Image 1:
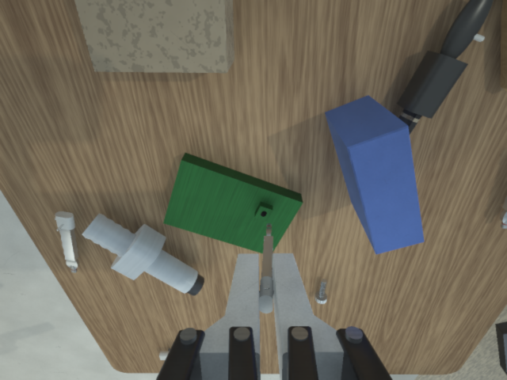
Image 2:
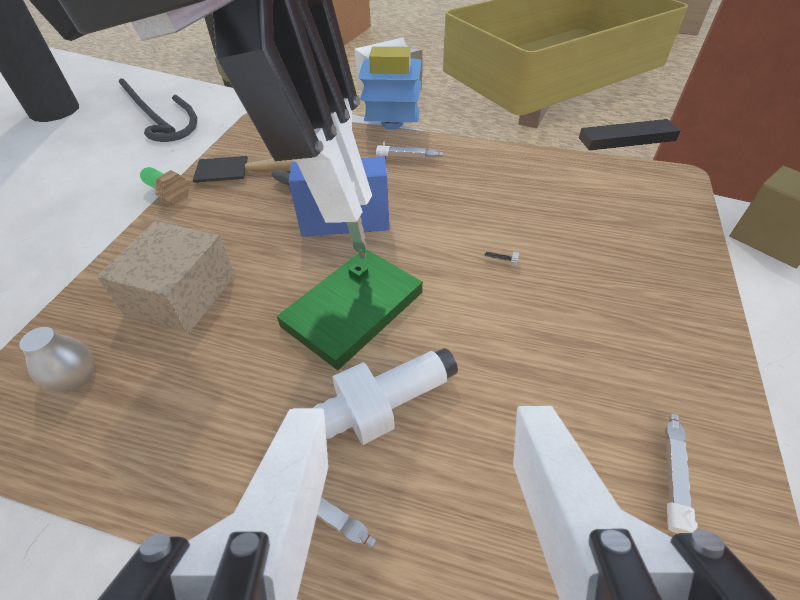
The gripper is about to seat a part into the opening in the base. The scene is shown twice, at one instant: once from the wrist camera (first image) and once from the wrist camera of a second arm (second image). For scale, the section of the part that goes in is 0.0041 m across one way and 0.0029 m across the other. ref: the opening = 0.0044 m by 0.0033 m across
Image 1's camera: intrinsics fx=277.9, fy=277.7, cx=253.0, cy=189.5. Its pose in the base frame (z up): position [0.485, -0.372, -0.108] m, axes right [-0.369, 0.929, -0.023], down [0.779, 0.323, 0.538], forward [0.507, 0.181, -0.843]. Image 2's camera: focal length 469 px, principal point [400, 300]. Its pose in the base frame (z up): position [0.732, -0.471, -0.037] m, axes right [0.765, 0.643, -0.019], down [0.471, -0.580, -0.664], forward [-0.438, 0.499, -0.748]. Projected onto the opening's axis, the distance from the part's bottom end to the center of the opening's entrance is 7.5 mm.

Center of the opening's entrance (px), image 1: [263, 213]
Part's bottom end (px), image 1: [269, 225]
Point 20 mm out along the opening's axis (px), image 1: [264, 236]
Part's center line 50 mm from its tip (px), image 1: [266, 294]
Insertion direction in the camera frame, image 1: [0.02, -0.54, 0.84]
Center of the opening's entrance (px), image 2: [358, 268]
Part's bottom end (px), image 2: [362, 257]
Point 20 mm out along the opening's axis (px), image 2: [355, 244]
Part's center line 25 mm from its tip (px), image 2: [355, 225]
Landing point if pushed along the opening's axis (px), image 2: [363, 266]
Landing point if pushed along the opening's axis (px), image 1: [268, 217]
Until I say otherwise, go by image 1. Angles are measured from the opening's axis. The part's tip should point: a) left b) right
a
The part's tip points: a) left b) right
b
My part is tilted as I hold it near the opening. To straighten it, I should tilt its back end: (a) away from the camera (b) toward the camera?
a
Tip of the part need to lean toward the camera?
Yes
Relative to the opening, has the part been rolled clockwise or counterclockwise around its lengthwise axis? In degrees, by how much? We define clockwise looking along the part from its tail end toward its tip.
Can't tell exactly from this view: somewhere between 9 deg clockwise and 28 deg counterclockwise. I'd look again from closer, or from another side.
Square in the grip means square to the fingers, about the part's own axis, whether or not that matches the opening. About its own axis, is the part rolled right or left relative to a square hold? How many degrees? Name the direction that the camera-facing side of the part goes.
Unclear from this view: probably between 12 deg left and 25 deg right. I'd look again from closer, or from another side.
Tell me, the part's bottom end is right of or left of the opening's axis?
Right
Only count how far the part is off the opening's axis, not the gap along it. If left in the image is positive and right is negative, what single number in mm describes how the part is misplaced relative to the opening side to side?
-3.0 mm
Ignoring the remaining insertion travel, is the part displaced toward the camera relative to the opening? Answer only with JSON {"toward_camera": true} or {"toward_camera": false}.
{"toward_camera": false}
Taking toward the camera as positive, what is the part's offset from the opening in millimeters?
-2.7 mm
